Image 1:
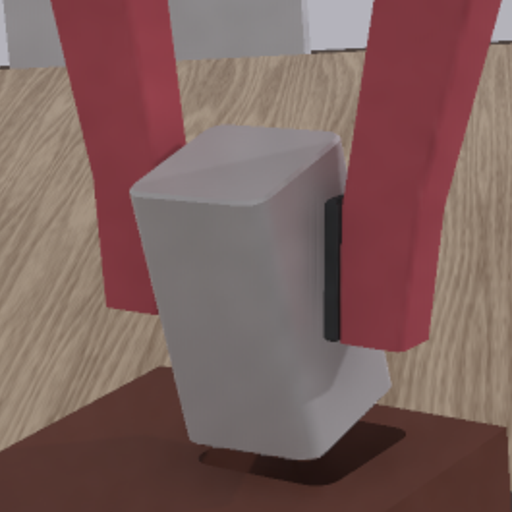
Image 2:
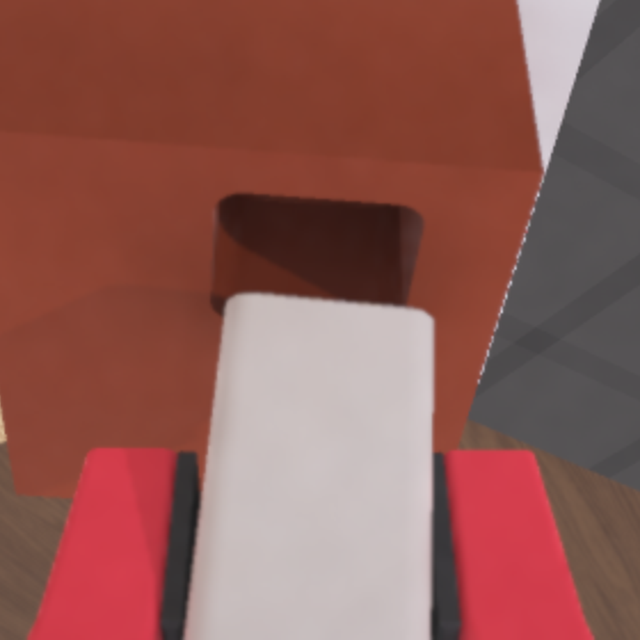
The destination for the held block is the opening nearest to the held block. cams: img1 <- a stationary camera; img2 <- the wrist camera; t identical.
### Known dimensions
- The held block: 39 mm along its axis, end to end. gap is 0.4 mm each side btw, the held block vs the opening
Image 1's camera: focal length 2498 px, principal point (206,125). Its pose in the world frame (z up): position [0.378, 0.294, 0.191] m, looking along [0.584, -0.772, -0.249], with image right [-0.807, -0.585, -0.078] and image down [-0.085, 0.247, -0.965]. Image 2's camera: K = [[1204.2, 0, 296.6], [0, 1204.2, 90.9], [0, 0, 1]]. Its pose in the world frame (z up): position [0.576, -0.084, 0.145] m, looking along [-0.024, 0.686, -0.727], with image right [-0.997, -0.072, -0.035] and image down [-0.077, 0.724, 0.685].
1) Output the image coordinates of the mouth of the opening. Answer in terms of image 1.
(302,445)
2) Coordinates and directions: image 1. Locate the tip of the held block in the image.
(291,413)
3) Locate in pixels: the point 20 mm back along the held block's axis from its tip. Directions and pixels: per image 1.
(262,285)
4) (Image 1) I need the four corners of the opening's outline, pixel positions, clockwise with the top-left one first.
(188,461), (281,406), (415,430), (326,489)
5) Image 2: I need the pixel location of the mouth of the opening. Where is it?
(313,265)
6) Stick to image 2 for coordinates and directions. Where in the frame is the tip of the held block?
(324,342)
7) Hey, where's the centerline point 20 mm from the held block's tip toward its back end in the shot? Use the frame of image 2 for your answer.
(312,522)
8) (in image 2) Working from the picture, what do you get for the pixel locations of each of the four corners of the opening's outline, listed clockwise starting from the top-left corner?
(214,190), (428,206), (400,332), (209,318)
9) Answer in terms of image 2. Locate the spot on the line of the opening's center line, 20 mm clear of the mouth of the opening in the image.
(308,421)
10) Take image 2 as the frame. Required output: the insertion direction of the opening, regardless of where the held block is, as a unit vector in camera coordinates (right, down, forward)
[0.04, -0.69, 0.73]
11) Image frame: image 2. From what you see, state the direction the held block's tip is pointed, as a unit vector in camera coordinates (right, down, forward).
[0.08, -0.80, 0.59]
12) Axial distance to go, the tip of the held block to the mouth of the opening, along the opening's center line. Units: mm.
6.9 mm
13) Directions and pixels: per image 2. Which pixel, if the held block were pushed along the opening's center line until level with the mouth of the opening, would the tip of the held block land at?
(325,292)
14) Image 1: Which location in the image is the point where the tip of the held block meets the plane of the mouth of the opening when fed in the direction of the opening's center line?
(294,460)
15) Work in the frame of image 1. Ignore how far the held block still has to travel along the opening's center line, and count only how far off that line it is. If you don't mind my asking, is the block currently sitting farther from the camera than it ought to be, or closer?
closer
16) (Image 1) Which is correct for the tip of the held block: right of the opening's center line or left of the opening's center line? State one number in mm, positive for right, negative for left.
-1.3
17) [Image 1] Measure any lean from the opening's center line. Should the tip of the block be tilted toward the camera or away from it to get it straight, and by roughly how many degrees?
Toward the camera, 7°
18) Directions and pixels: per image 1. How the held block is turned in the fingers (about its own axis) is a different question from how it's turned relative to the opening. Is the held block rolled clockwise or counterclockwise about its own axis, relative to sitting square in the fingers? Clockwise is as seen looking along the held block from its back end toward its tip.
Clockwise
